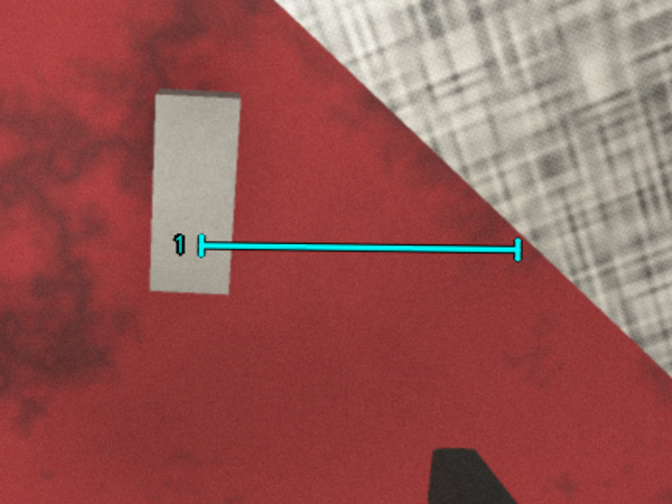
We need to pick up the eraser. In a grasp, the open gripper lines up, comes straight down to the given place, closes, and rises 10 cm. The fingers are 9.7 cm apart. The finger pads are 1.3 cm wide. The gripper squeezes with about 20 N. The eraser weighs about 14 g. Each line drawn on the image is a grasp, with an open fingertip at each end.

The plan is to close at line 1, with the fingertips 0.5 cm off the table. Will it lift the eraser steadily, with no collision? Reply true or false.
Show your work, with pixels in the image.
Open fingertips: (201, 245) and (517, 249)
Way in: a finger hits the eraser at (199, 236).
Answer: false
